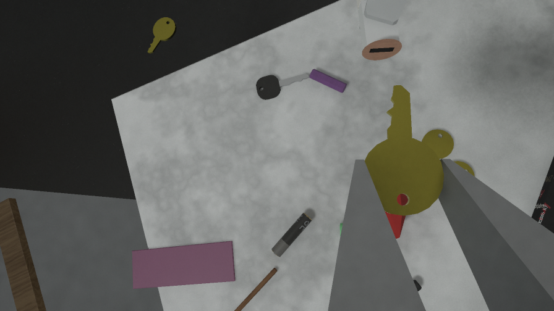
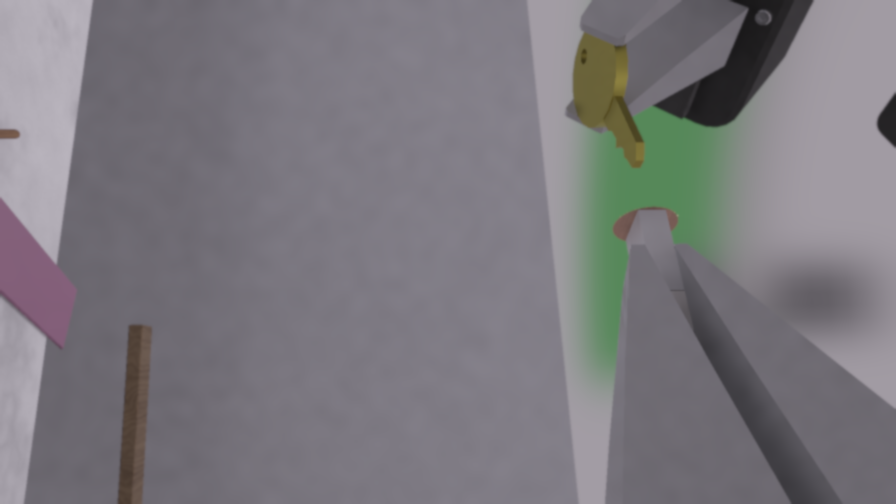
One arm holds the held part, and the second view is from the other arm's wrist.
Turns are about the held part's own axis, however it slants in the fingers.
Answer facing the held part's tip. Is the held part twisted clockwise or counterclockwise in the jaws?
clockwise

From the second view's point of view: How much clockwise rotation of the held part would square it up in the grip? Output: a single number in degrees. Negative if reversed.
-9

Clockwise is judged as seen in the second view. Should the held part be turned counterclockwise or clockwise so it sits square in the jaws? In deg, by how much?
counterclockwise, 9°

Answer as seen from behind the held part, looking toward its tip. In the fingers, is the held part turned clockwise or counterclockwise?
counterclockwise
